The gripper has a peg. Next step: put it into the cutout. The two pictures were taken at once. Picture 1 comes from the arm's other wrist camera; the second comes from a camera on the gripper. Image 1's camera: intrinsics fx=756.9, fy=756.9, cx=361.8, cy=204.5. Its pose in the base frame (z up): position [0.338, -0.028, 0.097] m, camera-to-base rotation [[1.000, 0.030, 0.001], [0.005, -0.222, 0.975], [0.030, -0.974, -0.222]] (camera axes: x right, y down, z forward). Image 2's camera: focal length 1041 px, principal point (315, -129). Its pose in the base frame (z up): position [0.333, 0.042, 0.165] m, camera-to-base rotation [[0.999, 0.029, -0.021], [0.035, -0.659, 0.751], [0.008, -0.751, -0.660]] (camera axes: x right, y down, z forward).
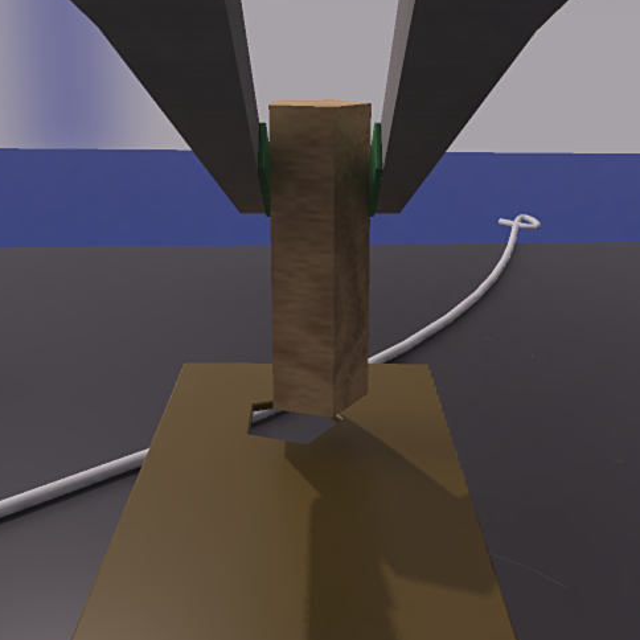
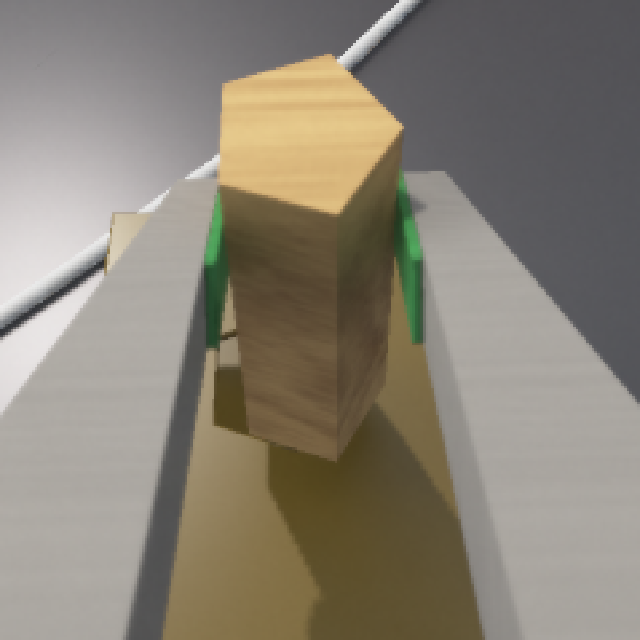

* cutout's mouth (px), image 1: (291, 418)
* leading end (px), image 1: (316, 394)
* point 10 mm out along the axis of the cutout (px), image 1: (292, 368)
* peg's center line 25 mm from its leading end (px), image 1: (316, 259)
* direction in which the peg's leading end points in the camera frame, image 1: [-0.01, 0.98, 0.20]
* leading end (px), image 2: (310, 385)
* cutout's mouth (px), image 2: (274, 377)
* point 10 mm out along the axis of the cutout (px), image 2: (273, 342)
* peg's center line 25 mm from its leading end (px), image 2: (307, 280)
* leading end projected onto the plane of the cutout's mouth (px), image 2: (310, 408)
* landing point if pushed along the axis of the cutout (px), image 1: (316, 429)

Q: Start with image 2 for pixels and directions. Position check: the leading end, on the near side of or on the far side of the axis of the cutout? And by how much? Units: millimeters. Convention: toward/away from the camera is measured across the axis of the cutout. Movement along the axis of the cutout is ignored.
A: 4.0 mm to the near side

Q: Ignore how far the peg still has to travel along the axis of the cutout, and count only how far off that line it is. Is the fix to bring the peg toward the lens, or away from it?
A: Away from the lens, 4.0 mm.

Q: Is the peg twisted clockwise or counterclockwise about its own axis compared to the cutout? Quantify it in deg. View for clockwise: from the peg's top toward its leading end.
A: 0 deg

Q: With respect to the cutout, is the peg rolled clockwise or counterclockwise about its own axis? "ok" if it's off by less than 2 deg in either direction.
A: ok

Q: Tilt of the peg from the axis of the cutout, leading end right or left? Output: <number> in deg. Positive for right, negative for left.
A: 1

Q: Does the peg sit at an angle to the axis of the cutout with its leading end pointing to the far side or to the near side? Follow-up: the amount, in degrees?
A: 1 deg to the near side

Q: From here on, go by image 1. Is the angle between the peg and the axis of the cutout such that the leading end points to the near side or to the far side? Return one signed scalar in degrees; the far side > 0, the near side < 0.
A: -1

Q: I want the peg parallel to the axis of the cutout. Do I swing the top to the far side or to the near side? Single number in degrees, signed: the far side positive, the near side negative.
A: -1
